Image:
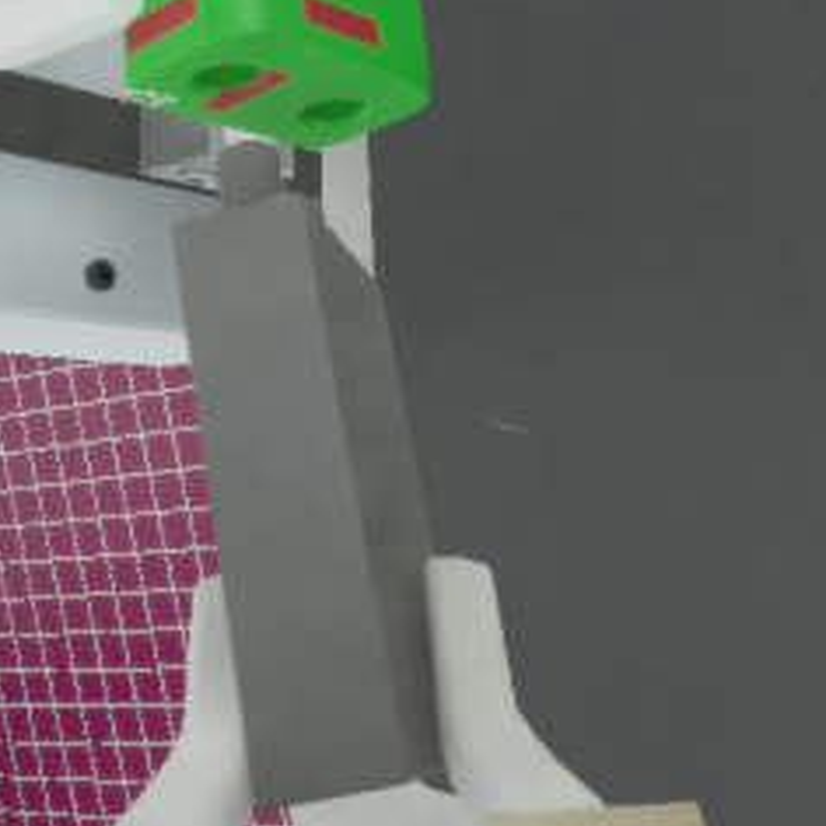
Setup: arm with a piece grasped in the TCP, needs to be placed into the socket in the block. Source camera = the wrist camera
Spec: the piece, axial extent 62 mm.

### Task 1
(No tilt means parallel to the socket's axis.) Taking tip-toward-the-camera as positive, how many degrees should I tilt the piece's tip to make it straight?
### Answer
4 degrees

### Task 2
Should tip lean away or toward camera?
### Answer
toward

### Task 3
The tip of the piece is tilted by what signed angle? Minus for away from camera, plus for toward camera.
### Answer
-4°

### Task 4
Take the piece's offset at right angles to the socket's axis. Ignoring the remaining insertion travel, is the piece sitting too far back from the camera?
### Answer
No.

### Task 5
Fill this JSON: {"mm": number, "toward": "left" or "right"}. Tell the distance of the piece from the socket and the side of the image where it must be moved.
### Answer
{"mm": 2.3, "toward": "right"}

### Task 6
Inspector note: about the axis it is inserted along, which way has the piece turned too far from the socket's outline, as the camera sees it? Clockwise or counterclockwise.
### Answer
clockwise

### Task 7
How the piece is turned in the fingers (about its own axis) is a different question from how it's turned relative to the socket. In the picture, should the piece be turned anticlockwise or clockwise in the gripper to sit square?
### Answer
clockwise

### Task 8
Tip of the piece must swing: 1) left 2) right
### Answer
2
